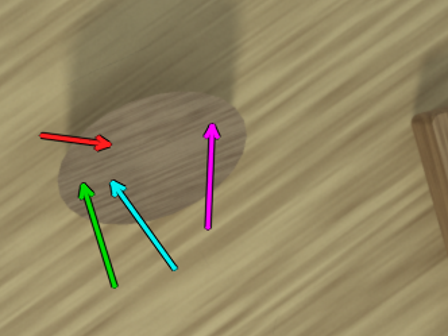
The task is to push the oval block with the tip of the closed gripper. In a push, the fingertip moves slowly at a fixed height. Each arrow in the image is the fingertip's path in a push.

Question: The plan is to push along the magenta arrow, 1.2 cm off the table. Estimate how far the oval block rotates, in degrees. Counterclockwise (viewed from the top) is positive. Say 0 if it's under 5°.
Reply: 36
